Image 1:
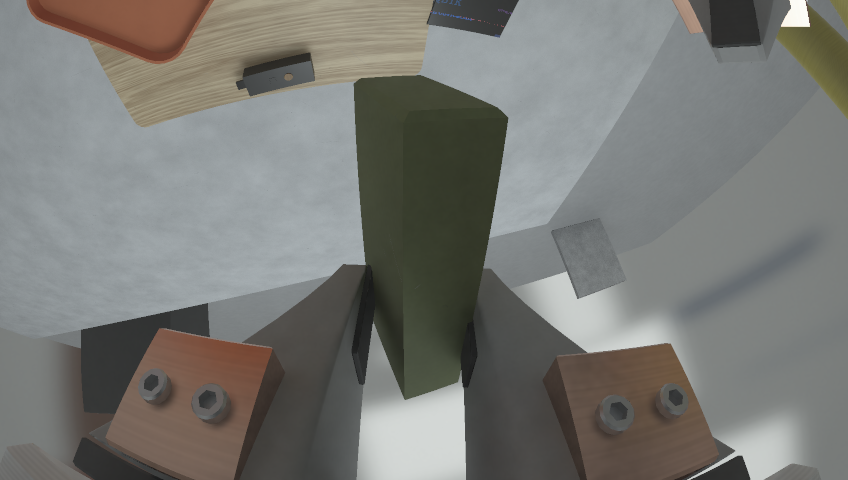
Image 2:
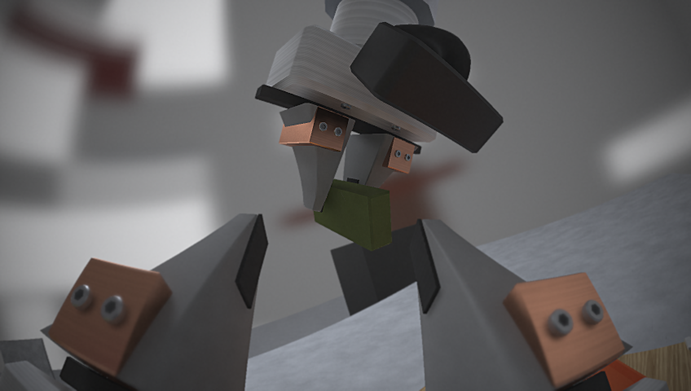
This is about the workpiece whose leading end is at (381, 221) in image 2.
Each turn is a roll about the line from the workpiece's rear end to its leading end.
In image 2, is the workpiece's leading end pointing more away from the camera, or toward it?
toward

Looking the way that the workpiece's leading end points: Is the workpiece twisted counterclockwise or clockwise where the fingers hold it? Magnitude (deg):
clockwise, 22 degrees
